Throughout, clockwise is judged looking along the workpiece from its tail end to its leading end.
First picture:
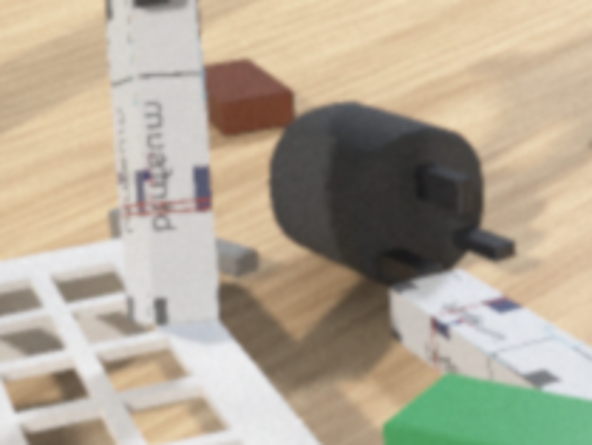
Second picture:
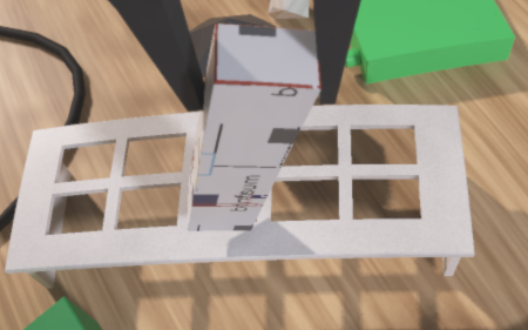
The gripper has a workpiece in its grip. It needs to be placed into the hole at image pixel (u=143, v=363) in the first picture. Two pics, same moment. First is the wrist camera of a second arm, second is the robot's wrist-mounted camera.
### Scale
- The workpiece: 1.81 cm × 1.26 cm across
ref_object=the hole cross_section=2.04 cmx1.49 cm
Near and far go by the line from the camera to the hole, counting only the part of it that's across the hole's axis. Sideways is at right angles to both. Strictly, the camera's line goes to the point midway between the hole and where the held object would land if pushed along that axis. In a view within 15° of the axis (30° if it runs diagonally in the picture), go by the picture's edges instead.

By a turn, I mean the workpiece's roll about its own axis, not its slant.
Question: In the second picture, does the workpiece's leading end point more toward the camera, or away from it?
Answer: away

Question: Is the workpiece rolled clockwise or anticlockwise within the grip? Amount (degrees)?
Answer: 3° anticlockwise
